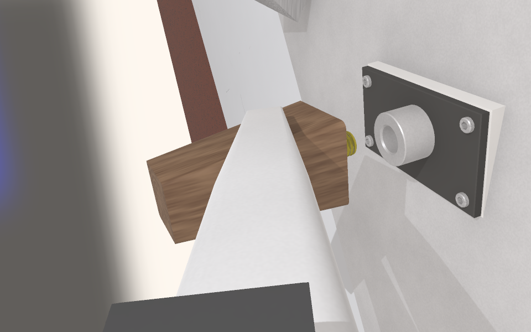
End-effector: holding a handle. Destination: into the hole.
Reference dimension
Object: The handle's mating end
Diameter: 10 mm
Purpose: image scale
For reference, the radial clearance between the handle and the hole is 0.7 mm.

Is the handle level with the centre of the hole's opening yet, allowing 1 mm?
no

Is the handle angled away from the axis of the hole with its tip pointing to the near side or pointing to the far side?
far side

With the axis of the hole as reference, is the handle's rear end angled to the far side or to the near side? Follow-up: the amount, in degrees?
6° to the near side

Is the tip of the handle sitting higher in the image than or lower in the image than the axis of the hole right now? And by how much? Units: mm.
3.3 mm higher

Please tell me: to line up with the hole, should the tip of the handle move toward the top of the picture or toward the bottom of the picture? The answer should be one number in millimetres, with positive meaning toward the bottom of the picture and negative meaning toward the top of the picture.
3.3
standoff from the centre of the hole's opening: 17.9 mm
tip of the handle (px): [349, 142]
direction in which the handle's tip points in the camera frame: [0.90, -0.28, 0.35]
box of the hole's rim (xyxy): [381, 126, 396, 153]
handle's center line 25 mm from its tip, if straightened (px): [291, 159]
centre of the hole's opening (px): [388, 139]
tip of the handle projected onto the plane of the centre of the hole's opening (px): [389, 131]
